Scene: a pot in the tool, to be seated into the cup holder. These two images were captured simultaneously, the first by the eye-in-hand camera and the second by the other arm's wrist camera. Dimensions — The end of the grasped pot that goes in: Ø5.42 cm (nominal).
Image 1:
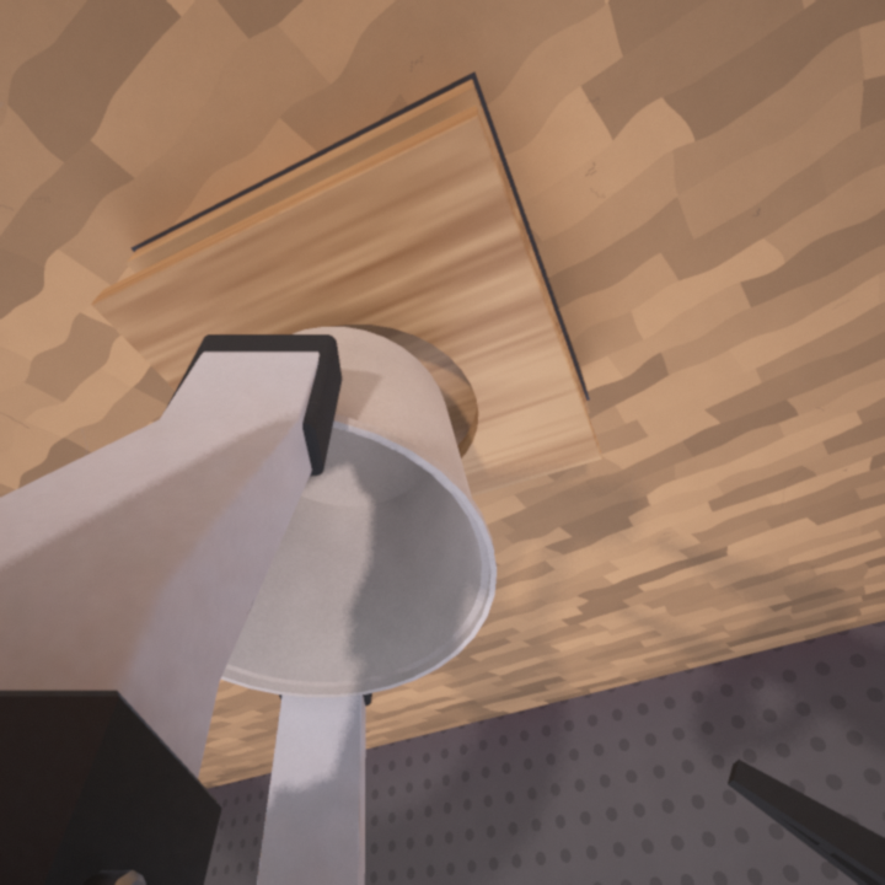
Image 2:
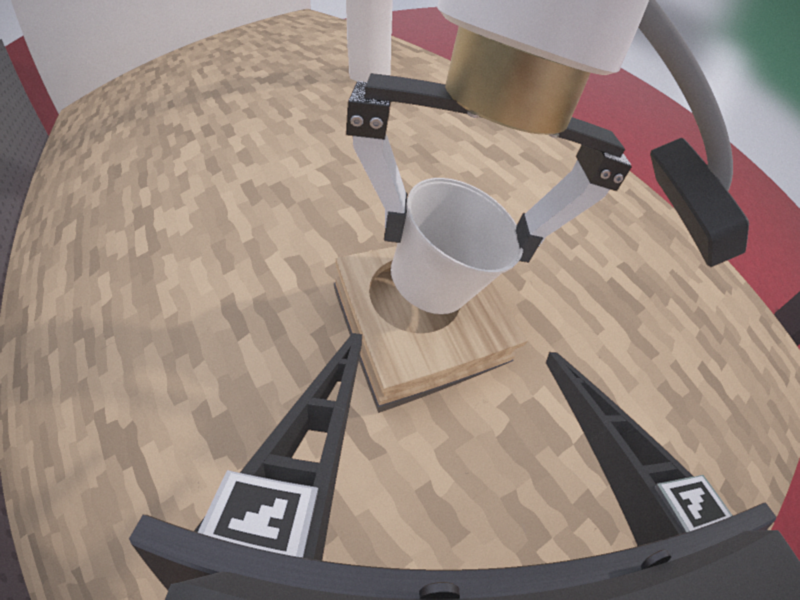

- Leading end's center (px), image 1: (343, 425)
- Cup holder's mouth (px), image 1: (368, 419)
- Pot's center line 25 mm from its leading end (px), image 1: (327, 484)
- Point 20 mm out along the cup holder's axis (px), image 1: (361, 470)
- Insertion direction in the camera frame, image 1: [0.00, -0.69, 0.72]
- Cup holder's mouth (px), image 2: (416, 292)
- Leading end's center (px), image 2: (431, 277)
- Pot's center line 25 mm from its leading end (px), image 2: (447, 253)
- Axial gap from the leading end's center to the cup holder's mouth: 11.4 mm
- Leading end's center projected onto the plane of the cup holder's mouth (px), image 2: (427, 288)
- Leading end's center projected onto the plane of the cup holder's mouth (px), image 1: (348, 397)
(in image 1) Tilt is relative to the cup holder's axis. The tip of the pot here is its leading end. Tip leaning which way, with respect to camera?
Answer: Away from the camera.
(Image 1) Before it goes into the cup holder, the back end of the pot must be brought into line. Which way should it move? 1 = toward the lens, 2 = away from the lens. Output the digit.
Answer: 2
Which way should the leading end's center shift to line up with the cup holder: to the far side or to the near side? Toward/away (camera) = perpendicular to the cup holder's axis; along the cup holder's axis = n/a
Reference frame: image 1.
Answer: Far side
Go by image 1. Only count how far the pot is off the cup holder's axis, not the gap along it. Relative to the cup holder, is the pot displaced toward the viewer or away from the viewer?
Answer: Toward the viewer
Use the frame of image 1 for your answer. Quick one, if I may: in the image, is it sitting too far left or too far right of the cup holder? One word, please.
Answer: left
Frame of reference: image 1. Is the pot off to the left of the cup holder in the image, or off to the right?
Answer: It's off to the left.
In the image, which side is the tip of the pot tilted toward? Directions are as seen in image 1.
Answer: Right
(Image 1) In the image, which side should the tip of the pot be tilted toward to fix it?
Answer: Left
